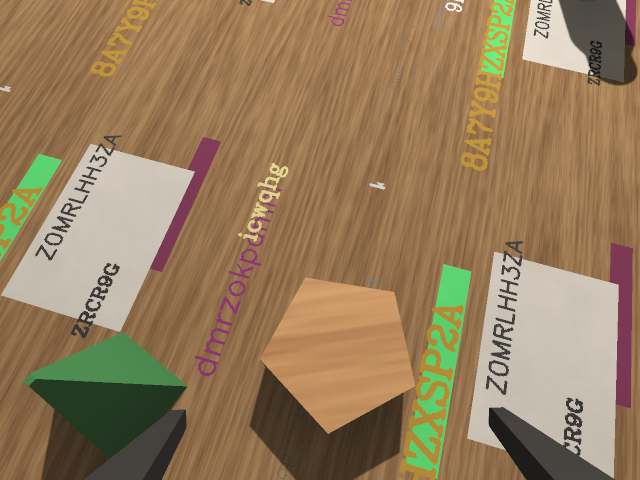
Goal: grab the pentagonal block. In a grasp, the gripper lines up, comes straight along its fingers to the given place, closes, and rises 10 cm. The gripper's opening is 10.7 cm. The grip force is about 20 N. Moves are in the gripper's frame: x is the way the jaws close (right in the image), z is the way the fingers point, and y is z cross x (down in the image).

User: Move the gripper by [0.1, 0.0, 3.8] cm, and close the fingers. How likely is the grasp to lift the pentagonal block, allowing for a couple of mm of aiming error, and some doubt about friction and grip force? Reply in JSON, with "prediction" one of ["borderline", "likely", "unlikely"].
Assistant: {"prediction": "unlikely"}

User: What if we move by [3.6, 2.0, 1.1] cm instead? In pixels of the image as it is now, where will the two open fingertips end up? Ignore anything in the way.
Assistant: [291, 451] and [567, 449]

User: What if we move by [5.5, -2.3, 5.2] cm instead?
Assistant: [335, 312] and [564, 311]
